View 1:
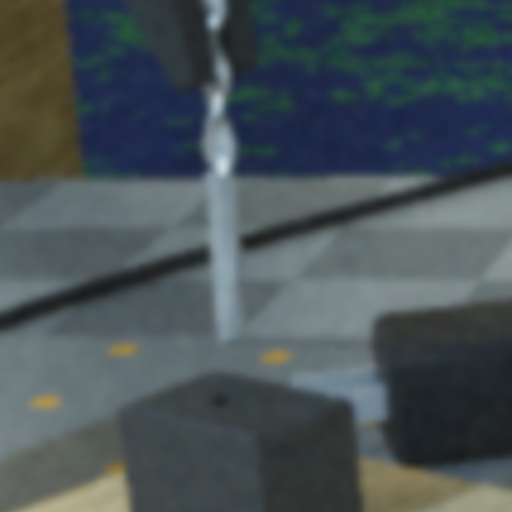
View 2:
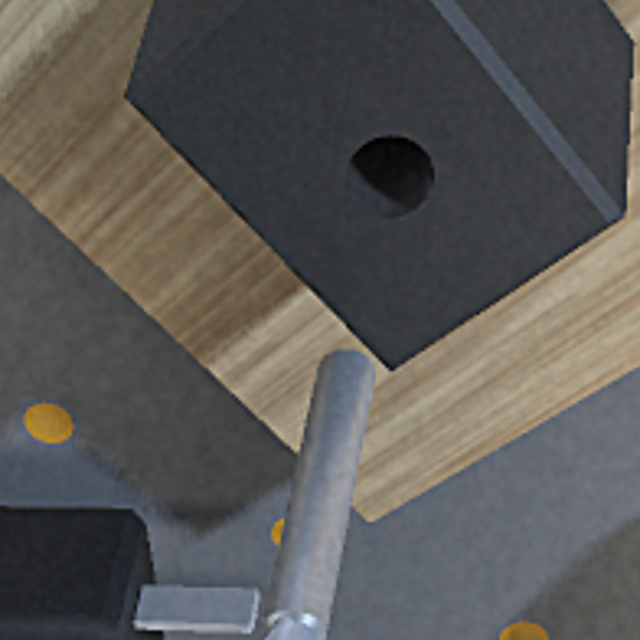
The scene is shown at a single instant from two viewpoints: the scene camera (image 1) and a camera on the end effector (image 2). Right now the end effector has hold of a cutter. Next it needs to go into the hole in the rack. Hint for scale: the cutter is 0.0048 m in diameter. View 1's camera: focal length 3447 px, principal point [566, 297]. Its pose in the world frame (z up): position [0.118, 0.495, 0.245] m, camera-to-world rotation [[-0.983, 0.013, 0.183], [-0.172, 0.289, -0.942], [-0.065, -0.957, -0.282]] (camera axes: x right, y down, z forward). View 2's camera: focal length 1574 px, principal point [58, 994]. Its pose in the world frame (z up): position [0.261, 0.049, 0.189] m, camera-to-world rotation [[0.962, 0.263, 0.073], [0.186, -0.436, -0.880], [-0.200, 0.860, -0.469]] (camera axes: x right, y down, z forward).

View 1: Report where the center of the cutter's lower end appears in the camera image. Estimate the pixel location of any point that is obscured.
[232, 338]

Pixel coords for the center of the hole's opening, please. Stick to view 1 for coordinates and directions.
[227, 399]

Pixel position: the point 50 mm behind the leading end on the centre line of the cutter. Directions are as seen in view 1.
[211, 44]

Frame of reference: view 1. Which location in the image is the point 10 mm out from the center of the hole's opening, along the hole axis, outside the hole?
[221, 341]

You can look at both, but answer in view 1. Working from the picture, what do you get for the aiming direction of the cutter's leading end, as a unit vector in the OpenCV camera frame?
[0.04, 0.97, 0.26]

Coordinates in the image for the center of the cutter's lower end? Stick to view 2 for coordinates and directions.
[347, 369]

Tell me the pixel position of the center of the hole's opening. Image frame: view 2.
[389, 177]

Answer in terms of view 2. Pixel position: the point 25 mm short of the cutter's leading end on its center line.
[299, 602]

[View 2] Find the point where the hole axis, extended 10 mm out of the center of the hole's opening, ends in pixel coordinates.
[375, 261]

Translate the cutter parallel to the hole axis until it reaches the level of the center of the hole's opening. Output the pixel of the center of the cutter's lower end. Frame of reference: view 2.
[356, 314]

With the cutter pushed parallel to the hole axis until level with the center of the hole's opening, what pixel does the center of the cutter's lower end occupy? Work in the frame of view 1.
[235, 376]

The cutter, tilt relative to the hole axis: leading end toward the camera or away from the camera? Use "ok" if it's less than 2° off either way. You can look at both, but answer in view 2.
ok

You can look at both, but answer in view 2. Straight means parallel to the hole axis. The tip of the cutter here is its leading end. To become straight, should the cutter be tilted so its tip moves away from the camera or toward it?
It should be tilted so its tip moves away from the camera.

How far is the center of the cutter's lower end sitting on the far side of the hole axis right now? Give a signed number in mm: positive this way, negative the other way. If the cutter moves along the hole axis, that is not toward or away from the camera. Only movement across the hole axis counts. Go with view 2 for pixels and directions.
12

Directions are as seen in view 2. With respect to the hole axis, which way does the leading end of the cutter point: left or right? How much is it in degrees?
right, 1°

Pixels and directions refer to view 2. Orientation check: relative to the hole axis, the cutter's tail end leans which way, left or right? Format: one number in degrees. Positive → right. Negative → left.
-1
